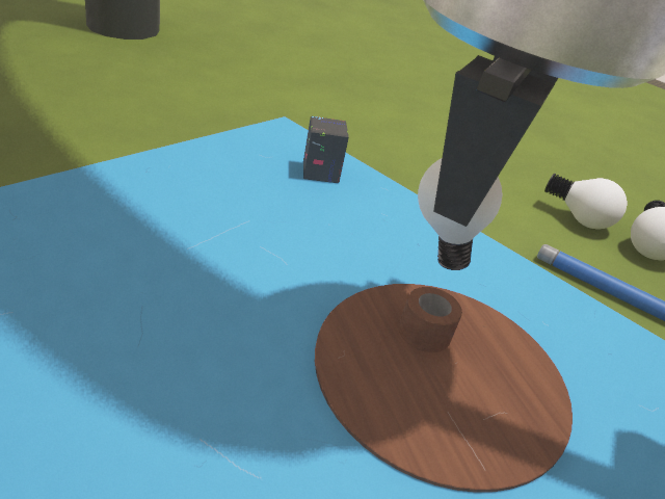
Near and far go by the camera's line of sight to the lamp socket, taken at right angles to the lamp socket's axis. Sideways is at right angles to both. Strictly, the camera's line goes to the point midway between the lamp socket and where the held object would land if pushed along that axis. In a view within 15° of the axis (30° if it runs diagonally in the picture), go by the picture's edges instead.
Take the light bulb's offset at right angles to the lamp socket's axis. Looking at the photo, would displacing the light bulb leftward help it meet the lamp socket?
Yes

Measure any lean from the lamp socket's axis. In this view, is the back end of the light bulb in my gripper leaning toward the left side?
Yes

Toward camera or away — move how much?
7.7 mm toward the camera.

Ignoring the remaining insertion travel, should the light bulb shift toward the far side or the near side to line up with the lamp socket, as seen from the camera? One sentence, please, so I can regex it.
It should shift toward the near side.

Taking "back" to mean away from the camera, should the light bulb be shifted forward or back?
forward

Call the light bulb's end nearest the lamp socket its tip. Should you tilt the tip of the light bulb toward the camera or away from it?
toward

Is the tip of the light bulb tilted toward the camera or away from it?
away
